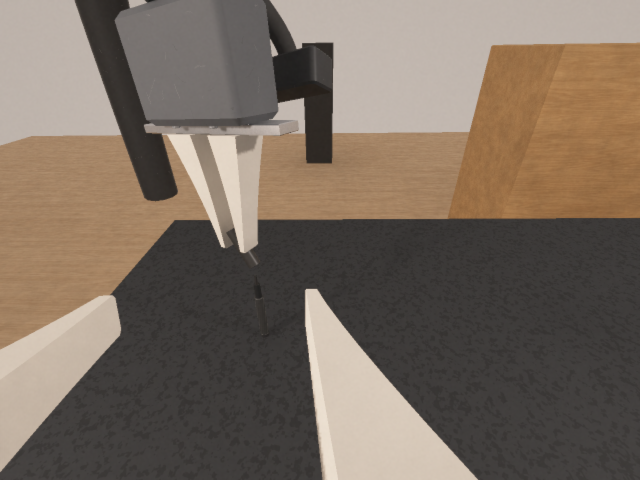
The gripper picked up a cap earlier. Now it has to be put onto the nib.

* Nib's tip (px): x=255, y=274
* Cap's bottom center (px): x=254, y=265
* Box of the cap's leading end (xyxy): [249, 261, 260, 268]
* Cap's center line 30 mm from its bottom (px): x=234, y=233
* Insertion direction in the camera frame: [0.01, 0.84, 0.55]
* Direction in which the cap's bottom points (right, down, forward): [0.49, 0.85, 0.19]
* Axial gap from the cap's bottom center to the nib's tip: 13.2 mm
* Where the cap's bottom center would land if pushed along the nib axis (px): x=257, y=277
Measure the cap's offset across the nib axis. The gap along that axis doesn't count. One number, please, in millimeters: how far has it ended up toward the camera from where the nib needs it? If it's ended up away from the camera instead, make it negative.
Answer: +4.3 mm
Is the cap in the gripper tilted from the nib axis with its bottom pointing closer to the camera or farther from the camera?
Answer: Closer
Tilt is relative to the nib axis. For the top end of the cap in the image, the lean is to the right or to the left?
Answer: left
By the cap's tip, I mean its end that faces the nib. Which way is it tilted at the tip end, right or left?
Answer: right
